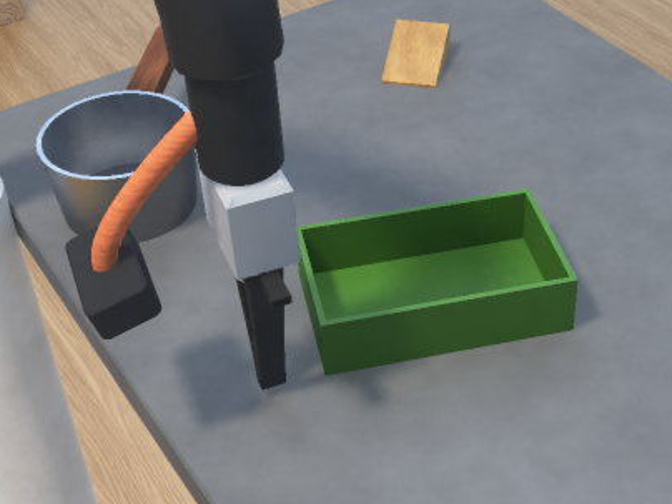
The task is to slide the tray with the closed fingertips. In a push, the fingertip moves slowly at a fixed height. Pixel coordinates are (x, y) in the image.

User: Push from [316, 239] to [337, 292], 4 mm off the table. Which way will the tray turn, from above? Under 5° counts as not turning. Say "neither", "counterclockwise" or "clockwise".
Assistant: counterclockwise
